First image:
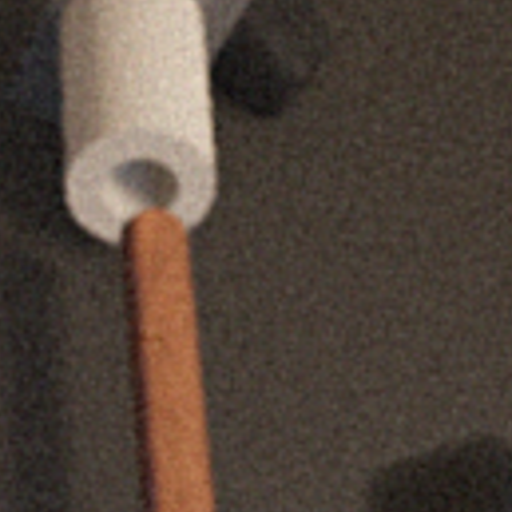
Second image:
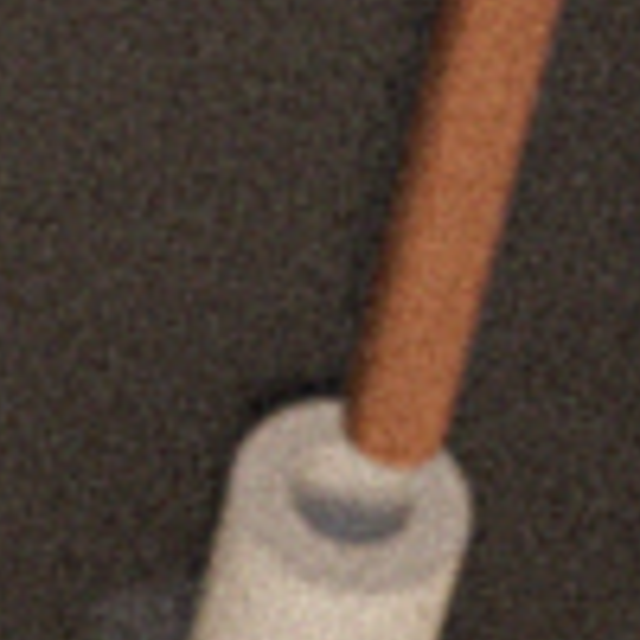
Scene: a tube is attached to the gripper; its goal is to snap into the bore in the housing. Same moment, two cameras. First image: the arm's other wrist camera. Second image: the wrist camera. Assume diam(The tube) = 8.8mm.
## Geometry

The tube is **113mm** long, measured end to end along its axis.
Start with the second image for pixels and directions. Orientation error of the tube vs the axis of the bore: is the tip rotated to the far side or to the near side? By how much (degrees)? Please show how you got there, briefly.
Tip at [392, 425]
30 mm back along its center line: [472, 113]
If it were straight, that would be at [481, 113]
The difference has a component of 3.4 px to the near side
At about 7.82 px/mm, that's 3.4 / 7.82 = 0.4 mm
Its back end leans asin(0.4 / 30) = 1° that way, so its tip points to the far side
=> 1° to the far side
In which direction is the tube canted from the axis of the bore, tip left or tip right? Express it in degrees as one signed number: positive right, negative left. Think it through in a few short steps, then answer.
Tip at [392, 425]
30 mm back along its center line: [472, 113]
If it were straight, that would be at [481, 113]
The difference has a component of 8.9 px left
At about 13.13 px/mm, that's 8.9 / 13.13 = 0.7 mm
Its back end leans asin(0.7 / 30) = 1° that way, so its tip points right
=> 1
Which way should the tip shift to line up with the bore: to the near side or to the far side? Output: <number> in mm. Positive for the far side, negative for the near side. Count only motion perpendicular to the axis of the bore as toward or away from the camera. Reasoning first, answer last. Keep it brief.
The second image: tip at [392, 425], bore at [352, 495]
The first image: tip at [152, 234], bore at [140, 189]
Let g be the gap along the axis, d the offset away from the second image's camera, and s the offset to the right in the second image
s ≈ 1.6 mm
In the second image it looks 5.5 mm out along the axis: 0.72 g + 0.69 d = 5.5
In the first image it looks 1.3 mm across the axis (right is positive): -0.88 d - 0.48 s = 1.3
Solving: g = 9.9 mm, d = -2.4 mm
=> 2.4
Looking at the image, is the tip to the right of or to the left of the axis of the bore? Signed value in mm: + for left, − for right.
-1.6
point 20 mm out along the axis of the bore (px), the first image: [147, 312]
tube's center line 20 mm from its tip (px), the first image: [164, 364]
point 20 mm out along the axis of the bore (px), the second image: [407, 298]
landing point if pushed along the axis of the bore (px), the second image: [365, 522]
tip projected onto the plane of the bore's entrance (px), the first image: [149, 173]
